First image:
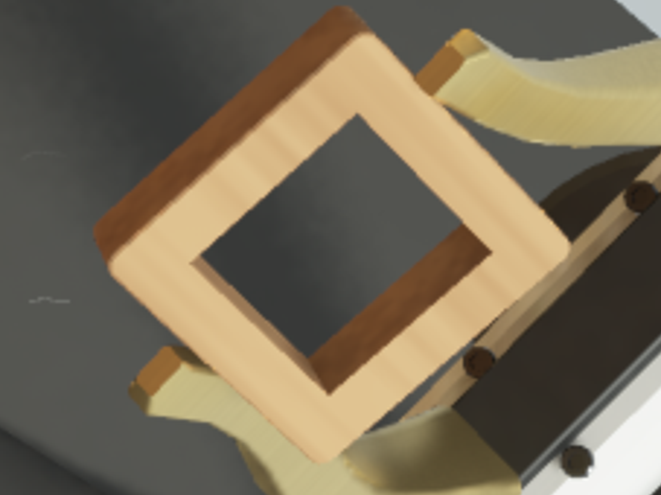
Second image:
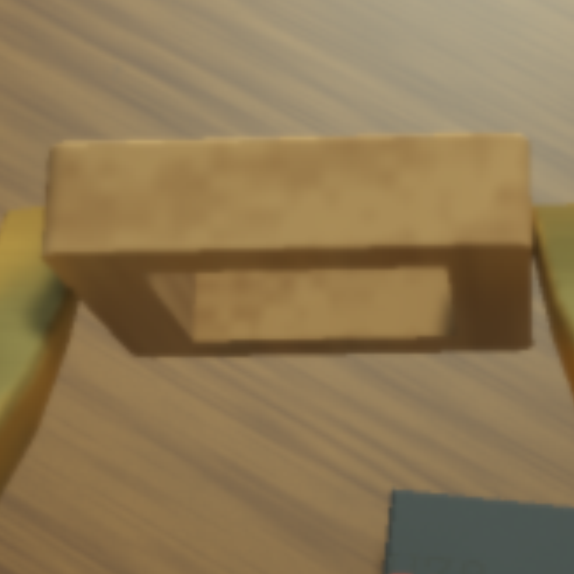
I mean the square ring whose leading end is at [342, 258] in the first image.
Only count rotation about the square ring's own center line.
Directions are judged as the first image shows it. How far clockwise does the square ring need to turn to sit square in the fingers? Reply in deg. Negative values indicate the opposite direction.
-6

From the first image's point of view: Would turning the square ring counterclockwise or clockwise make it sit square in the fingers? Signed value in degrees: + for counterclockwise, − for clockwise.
6

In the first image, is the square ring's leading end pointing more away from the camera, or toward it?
toward

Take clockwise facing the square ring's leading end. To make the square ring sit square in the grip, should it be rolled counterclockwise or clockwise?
counterclockwise

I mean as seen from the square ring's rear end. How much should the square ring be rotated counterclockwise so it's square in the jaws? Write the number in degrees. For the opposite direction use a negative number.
-6
